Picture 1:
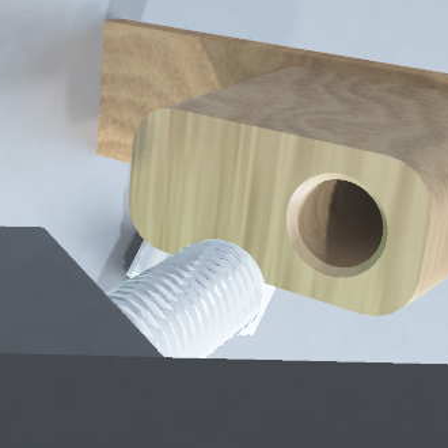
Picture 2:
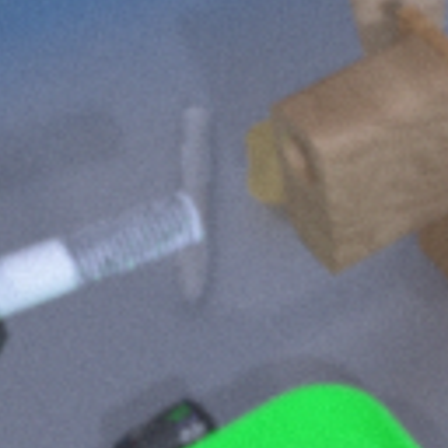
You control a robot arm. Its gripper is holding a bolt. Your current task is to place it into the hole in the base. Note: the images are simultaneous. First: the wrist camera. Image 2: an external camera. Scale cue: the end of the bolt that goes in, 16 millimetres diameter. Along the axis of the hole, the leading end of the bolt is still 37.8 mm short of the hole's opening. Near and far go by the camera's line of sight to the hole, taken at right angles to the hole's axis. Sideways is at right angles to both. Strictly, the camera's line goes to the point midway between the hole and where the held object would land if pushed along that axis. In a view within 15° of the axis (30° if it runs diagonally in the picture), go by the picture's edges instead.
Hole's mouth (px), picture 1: (335, 225)
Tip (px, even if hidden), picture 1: (219, 285)
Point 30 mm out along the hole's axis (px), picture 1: (245, 272)
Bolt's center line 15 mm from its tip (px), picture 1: (176, 312)
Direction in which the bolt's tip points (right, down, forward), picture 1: [0.61, -0.28, 0.74]
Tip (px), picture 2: (190, 216)
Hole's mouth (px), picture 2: (299, 159)
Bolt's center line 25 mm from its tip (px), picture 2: (110, 246)
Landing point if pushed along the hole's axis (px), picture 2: (299, 159)
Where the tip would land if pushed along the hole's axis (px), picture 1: (335, 225)
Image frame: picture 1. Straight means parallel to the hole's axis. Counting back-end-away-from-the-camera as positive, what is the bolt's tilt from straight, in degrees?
-8 degrees
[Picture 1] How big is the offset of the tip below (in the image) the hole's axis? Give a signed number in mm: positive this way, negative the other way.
0.0
